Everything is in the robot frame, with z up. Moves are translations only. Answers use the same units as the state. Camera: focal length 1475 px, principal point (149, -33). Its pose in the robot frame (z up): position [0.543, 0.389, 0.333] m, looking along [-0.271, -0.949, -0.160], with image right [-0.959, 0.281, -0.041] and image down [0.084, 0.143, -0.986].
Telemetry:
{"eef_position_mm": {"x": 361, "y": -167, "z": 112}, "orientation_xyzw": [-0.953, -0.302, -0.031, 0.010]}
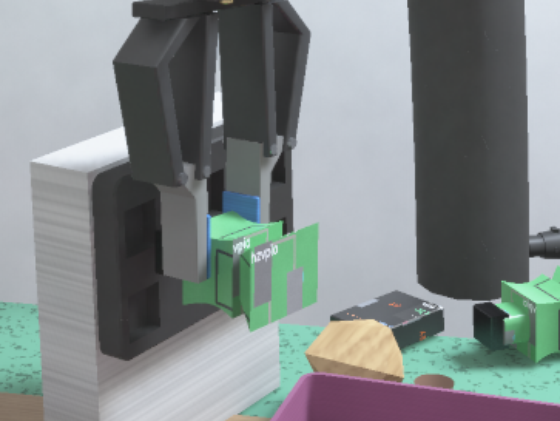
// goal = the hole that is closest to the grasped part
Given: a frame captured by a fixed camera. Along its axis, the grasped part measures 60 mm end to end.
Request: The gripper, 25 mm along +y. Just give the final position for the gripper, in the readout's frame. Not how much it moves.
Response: {"x": 361, "y": -142, "z": 112}
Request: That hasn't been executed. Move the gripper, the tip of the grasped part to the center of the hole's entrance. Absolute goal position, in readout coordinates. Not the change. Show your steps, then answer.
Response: Now at {"x": 361, "y": -167, "z": 112}
Move by {"x": 10, "y": -7, "z": 7}
x: 361 + 10 = 371
y: -167 - 7 = -174
z: 112 + 7 = 119
=> {"x": 371, "y": -174, "z": 119}
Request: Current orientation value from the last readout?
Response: [-0.953, -0.302, -0.031, 0.010]
